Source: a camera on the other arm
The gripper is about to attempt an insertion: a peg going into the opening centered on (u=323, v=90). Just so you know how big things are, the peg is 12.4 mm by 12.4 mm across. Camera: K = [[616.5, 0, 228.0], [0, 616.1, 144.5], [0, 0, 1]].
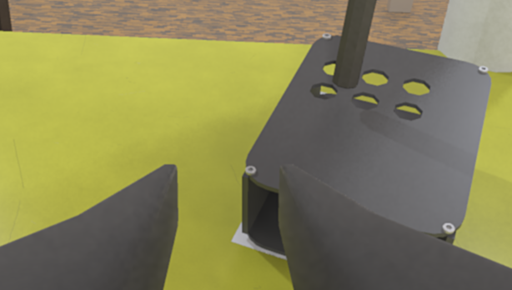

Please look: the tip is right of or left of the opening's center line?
Right
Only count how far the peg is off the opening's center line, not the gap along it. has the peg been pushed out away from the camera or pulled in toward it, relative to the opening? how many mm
pulled in toward the camera, 7.6 mm
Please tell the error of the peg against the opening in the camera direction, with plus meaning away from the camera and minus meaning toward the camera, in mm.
-7.6 mm
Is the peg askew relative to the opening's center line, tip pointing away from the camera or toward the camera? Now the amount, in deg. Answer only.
Toward, 13.7°
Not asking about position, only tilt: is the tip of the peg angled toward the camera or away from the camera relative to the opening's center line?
Toward
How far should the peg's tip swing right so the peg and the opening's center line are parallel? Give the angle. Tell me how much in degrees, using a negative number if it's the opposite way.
3.9
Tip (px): (344, 83)
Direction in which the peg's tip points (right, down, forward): [-0.10, 0.86, 0.50]
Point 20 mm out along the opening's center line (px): (327, 59)
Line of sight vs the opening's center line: 52.5°
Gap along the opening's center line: 11.8 mm
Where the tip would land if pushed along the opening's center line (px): (342, 102)
